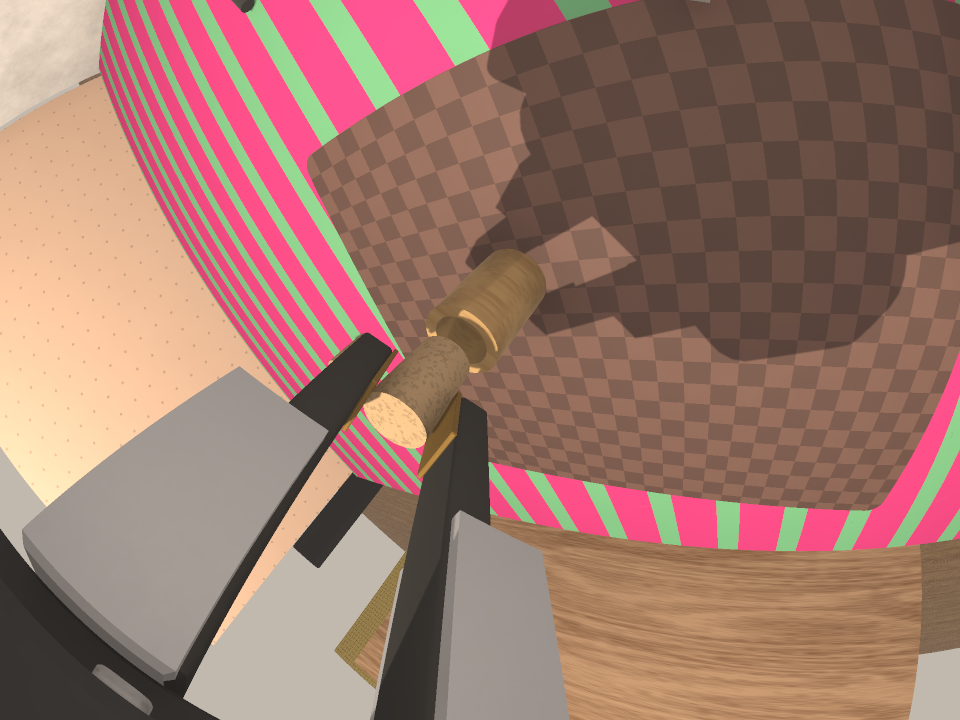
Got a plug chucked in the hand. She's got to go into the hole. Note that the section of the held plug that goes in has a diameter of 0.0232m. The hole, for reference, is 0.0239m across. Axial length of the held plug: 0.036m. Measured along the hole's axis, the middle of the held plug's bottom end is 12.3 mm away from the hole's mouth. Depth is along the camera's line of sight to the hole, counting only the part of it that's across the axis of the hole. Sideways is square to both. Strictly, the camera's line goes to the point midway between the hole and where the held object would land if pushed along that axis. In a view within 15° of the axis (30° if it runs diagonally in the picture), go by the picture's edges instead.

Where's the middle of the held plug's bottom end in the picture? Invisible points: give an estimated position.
[444, 359]
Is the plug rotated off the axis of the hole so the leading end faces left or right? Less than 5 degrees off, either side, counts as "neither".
neither
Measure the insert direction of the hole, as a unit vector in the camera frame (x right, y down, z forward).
[0.48, -0.62, 0.62]
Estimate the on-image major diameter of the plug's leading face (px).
56
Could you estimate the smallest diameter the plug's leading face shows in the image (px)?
38
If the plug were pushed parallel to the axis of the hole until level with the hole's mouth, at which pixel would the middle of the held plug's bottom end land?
[460, 340]
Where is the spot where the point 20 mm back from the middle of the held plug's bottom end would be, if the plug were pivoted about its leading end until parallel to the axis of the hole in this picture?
[414, 394]
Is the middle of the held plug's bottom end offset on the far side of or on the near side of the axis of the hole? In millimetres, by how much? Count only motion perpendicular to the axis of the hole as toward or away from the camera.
0.1 mm to the near side
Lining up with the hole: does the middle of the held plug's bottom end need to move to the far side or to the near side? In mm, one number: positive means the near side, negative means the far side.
-0.1
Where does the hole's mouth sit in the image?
[460, 340]
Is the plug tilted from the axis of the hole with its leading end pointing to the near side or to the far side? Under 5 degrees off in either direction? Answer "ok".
Far side
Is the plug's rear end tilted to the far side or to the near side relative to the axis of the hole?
Near side
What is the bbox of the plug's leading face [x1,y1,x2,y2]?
[420, 336, 469, 382]
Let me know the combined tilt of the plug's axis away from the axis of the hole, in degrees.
9
